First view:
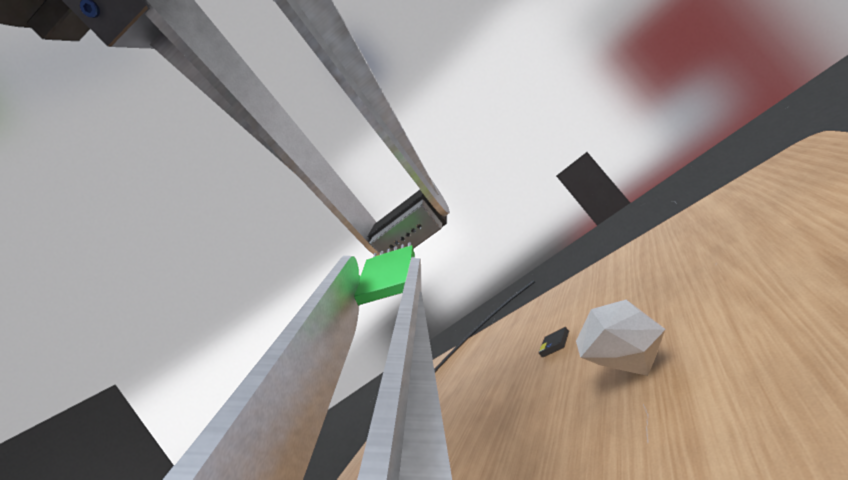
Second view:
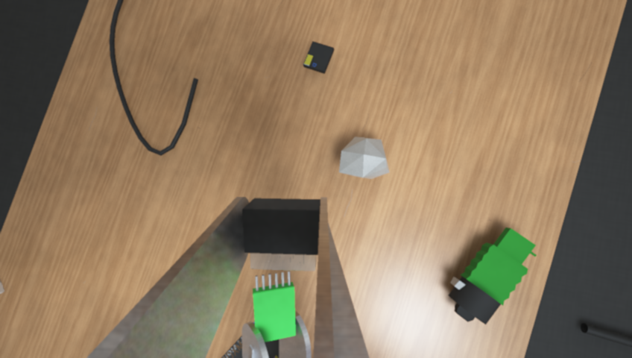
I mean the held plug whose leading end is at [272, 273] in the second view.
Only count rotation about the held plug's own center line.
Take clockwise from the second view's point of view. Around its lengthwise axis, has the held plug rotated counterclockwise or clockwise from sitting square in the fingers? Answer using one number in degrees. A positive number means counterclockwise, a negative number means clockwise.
-19

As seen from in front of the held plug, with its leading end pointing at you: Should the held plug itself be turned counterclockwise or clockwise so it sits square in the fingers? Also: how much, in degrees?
19° counterclockwise

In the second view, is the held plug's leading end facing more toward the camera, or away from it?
Toward
